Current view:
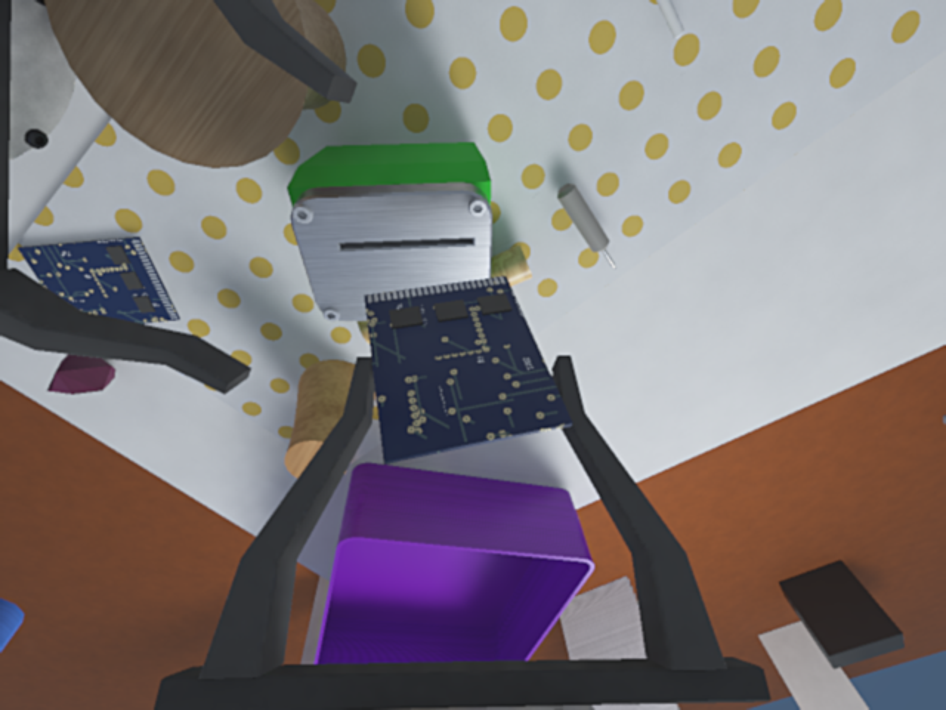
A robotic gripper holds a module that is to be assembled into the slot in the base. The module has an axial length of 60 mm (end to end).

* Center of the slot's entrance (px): (407, 244)
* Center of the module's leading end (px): (437, 286)
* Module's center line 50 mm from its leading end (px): (472, 410)
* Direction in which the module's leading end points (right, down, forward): [-0.23, -0.74, 0.63]
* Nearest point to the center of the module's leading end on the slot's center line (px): (405, 281)
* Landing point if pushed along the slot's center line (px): (435, 249)
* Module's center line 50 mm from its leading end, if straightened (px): (441, 403)
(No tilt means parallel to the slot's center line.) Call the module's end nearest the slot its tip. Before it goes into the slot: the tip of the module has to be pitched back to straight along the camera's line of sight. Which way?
Away from the lens
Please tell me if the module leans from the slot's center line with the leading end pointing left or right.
Left
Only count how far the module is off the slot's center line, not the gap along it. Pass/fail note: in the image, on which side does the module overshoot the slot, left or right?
Right
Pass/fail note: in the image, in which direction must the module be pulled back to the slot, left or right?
Left
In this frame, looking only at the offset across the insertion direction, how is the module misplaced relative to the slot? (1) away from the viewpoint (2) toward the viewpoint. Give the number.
1
